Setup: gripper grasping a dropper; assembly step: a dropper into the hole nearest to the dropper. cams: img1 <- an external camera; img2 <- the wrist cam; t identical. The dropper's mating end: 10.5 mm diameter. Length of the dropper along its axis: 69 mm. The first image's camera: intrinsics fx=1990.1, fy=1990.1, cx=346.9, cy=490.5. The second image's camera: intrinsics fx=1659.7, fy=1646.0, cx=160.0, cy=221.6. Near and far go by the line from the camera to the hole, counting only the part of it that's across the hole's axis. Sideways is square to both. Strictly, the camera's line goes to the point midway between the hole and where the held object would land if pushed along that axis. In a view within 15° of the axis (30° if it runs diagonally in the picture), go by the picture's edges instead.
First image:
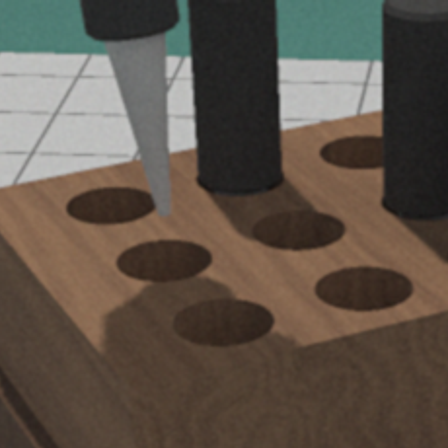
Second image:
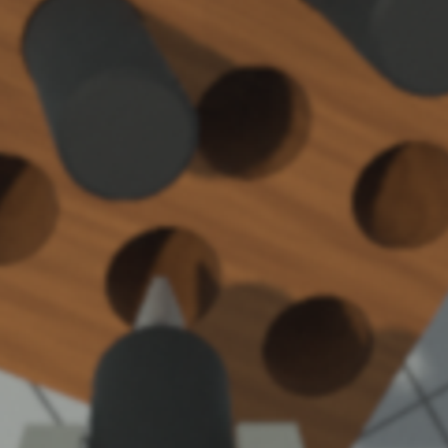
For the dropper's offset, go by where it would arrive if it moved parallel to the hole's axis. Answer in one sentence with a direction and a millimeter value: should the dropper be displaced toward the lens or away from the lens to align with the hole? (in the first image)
It should be displaced 3.2 mm toward the lens.

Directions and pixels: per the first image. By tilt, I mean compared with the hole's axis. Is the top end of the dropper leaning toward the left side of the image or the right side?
Left side

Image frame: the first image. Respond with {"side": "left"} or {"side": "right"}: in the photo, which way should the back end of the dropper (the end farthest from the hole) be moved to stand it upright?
{"side": "right"}

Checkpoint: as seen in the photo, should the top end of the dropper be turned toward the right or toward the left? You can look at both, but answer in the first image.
right

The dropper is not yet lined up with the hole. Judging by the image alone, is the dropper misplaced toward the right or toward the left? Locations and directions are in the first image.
Toward the right

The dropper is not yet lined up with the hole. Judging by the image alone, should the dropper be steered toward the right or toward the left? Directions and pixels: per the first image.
Toward the left

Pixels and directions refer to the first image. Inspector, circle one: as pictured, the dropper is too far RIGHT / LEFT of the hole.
Right

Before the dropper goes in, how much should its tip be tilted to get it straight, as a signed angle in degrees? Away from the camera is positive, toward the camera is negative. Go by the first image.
+9°
